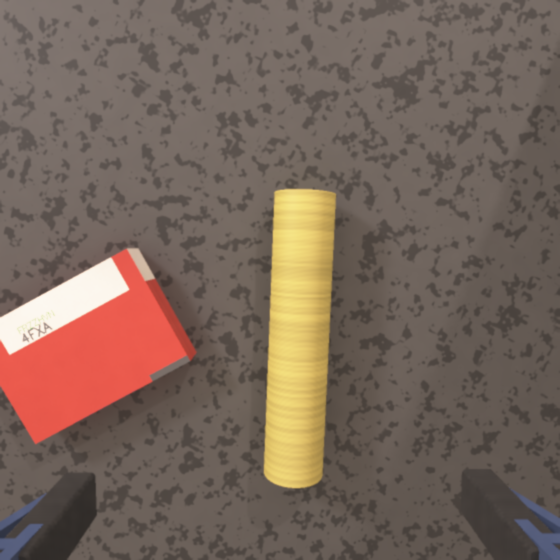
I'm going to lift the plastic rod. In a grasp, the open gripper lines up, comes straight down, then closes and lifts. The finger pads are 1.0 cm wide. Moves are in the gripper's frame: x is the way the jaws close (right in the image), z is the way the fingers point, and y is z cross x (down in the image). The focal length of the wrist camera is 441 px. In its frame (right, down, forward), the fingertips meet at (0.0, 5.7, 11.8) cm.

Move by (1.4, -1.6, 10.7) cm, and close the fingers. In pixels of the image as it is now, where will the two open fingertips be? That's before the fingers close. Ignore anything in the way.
(210, 346) and (402, 344)

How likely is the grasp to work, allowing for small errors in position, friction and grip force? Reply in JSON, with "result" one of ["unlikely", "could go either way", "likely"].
{"result": "unlikely"}

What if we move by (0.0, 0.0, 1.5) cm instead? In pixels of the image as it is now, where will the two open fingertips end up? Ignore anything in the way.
(117, 467) and (440, 464)

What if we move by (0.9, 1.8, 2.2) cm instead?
(155, 510) and (458, 507)
